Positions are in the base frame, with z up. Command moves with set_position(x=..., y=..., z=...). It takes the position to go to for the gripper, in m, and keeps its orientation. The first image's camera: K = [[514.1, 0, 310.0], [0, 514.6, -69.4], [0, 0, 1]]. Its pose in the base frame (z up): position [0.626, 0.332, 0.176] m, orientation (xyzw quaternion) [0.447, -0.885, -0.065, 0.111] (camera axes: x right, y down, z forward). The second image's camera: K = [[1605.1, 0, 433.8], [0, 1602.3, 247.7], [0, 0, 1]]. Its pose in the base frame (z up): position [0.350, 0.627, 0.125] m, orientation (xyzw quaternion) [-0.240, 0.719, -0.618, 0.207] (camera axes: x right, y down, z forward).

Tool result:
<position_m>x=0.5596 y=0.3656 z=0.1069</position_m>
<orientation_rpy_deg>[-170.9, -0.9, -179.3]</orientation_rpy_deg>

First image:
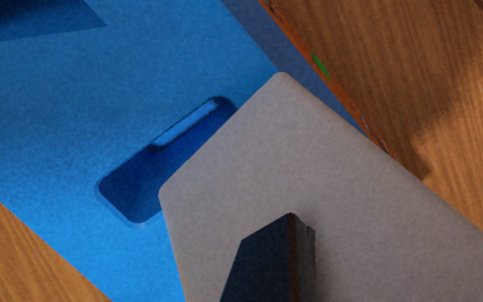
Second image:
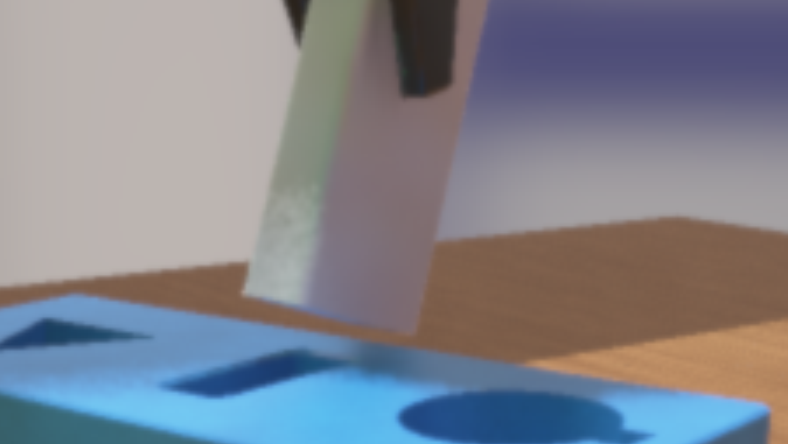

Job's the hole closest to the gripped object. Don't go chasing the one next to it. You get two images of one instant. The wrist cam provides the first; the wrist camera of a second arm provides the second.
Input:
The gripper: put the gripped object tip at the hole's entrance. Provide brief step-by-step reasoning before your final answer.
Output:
Now at x=0.5596 y=0.3656 z=0.1069
Move by x=0.0027 y=0.0185 z=-0.0087
x: 0.5596 + 0.0027 = 0.5623
y: 0.3656 + 0.0185 = 0.3841
z: 0.1069 - 0.0087 = 0.0982
Answer: set_position(x=0.5623, y=0.3841, z=0.0982)
